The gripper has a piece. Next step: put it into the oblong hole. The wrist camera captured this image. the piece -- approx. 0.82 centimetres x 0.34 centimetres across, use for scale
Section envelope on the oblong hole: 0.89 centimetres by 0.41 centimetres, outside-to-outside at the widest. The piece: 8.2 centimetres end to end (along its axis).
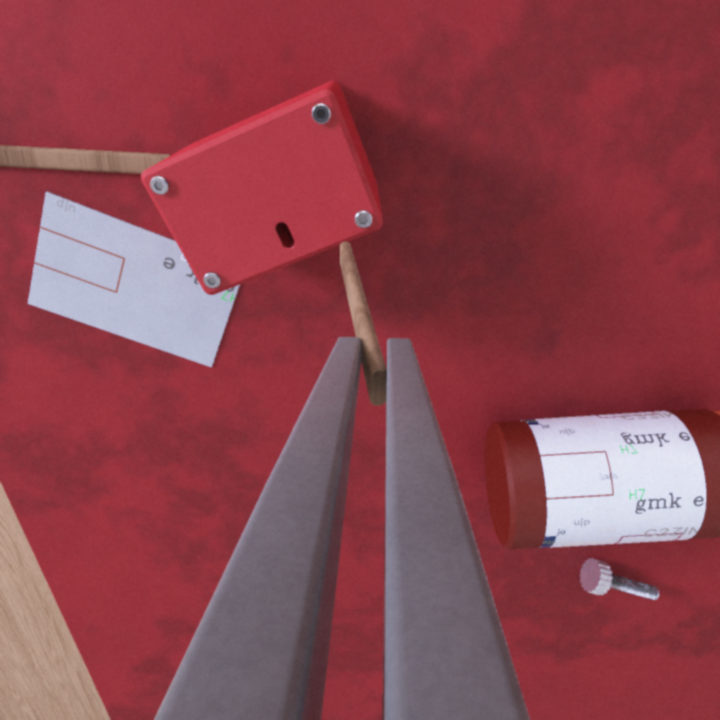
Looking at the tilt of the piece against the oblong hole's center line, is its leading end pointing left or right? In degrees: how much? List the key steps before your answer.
Leading end at (345, 254)
50 mm back along its center line: (361, 319)
If it were straight, that would be at (341, 320)
The difference has a component of 19.0 px right
At about 4.25 px/mm, that's 19.0 / 4.25 = 4.5 mm
Its tail end leans asin(4.5 / 50) = 5° that way, so its leading end points left
Answer: left, 5°
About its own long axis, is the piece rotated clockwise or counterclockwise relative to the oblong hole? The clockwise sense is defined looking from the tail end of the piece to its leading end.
clockwise
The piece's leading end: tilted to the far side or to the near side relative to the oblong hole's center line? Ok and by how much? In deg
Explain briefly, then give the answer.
Leading end at (345, 254)
50 mm back along its center line: (361, 319)
If it were straight, that would be at (341, 320)
The difference has a component of 4.9 px to the near side
At about 3.92 px/mm, that's 4.9 / 3.92 = 1.3 mm
Its tail end leans asin(1.3 / 50) = 1° that way, so its leading end points to the far side
Answer: far side, 1°
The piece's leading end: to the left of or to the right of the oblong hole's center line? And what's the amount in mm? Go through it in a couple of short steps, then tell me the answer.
Leading end at (345, 254), oblong hole at (285, 235)
Gap along the axis ≈ 9.4 mm
Pushed straight in, it lands at (345, 245)
Its miss has a component of 61.2 px right
Scale that way ≈ 3.11 px/mm
Offset = 61.2 / 3.11 = 19.7 mm
Answer: right, 19.7 mm
